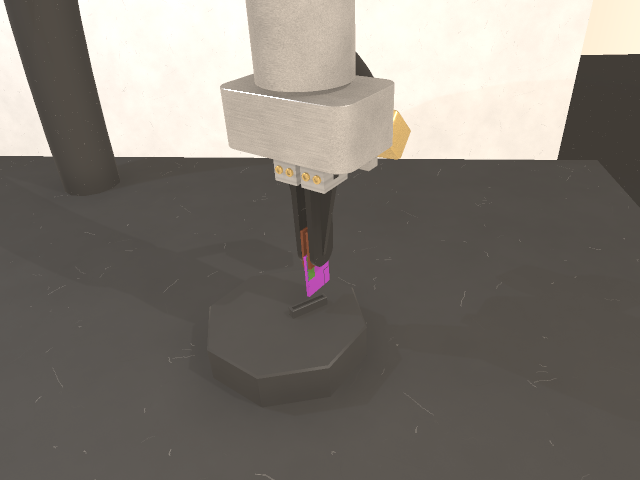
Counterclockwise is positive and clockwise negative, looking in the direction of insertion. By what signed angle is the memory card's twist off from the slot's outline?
+22°
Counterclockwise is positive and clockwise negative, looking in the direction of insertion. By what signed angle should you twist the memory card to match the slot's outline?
-22°
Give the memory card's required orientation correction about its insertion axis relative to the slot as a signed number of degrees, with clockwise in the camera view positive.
22°
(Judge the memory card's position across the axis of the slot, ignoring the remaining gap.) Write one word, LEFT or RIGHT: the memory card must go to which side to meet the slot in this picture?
LEFT
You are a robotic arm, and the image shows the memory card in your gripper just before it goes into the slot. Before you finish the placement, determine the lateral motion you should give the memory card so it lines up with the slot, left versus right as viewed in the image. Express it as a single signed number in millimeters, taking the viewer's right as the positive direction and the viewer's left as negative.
-8 mm
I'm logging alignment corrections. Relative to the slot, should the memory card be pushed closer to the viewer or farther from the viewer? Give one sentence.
It should be pushed closer to the viewer.
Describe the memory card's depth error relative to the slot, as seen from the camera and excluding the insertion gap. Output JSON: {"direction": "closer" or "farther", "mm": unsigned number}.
{"direction": "farther", "mm": 7}
